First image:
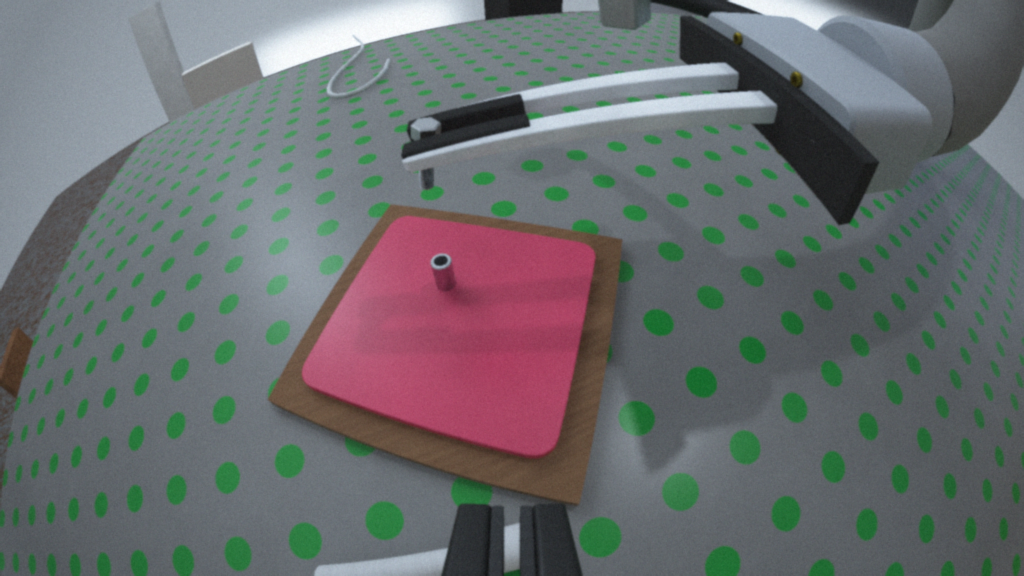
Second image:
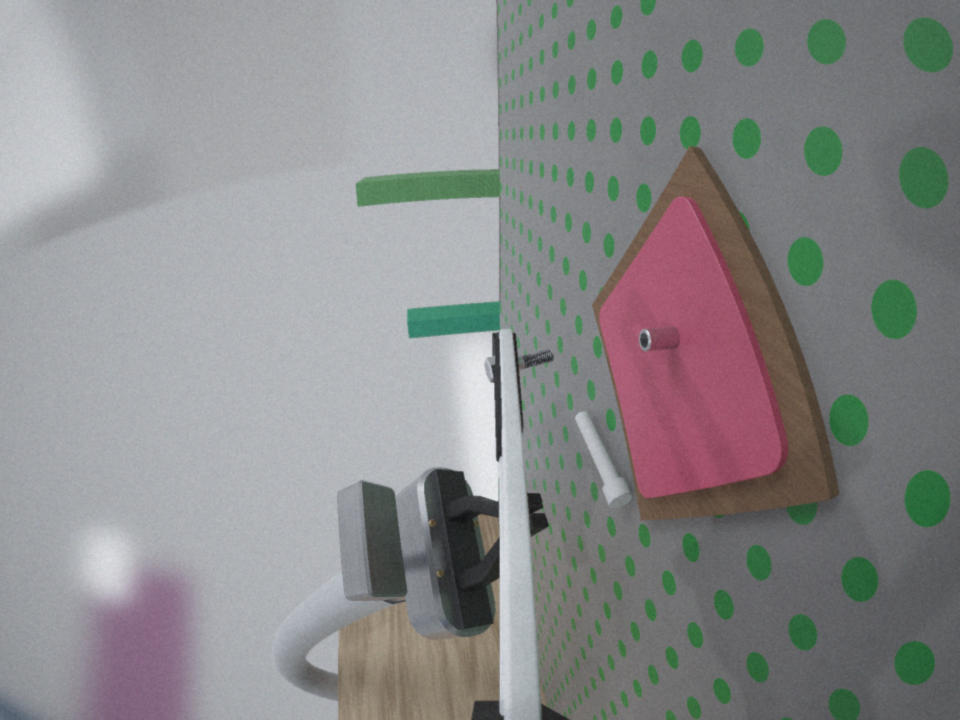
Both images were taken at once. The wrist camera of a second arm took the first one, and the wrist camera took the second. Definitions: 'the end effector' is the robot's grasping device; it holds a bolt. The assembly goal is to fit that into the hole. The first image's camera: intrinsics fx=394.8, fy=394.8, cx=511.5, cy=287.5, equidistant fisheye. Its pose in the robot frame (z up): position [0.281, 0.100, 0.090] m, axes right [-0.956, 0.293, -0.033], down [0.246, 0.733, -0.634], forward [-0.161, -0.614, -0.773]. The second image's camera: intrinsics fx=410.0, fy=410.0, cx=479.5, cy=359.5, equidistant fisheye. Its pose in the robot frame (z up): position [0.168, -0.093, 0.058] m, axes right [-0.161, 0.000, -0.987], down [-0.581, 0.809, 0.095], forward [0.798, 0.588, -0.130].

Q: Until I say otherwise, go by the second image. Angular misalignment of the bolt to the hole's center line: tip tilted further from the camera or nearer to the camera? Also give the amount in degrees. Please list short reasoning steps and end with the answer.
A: If it were straight, the bolt would be seen about 73° from end-on
It's seen about 68° from end-on
Its back end leans 73 - 68 = 5° nearer to the camera, so its tip points further from the camera
So: further, 5°
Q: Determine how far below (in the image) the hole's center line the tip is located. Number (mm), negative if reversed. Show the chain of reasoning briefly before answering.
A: Tip at (551, 355), hole at (644, 340)
Gap along the axis ≈ 38.0 mm
Pushed straight in, it lands at (644, 346)
Its miss has a component of 5.8 px toward the bottom of the picture
Scale that way ≈ 2.62 px/mm
Offset = 5.8 / 2.62 = 2.2 mm
So: 2.2
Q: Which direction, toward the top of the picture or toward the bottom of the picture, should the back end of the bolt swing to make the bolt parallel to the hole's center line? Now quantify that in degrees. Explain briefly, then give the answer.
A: Tip at (551, 355)
20 mm back along its center line: (498, 368)
If it were straight, that would be at (495, 360)
The difference has a component of 7.9 px toward the bottom of the picture
At about 2.93 px/mm, that's 7.9 / 2.93 = 2.7 mm
Its back end leans asin(2.7 / 20) = 8° that way, so its tip points toward the top of the picture
So: up, 8°
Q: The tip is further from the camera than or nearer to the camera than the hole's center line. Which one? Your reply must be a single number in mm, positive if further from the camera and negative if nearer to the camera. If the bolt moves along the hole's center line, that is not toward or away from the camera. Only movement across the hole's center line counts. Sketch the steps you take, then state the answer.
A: The second image: tip at (551, 355), hole at (644, 340)
The first image: tip at (426, 185), hole at (440, 260)
Let g be the gap along the axis, d the offset away from the second image's camera, and s the offset downward in the second image
s ≈ 2.2 mm
In the second image it looks 32.9 mm out along the axis: 0.86 g + 0.51 d = 32.9
In the first image it looks 25.4 mm out along the axis: 0.71 g - 0.42 d - 0.57 s = 25.4
Solving: g = 37.9 mm, d = 0.6 mm
So: 0.6
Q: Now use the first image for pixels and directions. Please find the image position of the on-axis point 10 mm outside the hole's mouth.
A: (436, 242)
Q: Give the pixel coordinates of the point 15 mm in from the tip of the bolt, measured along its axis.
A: (426, 147)
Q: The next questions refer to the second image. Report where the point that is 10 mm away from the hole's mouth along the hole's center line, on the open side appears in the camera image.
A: (621, 342)
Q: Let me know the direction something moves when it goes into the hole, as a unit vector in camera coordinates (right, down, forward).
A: [0.99, -0.09, 0.13]
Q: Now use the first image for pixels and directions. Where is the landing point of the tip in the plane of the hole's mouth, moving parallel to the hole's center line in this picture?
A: (444, 263)
